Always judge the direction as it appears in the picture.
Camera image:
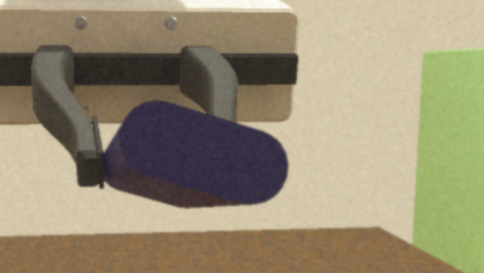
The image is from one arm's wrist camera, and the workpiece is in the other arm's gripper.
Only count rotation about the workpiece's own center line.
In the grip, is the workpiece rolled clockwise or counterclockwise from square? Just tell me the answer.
Clockwise
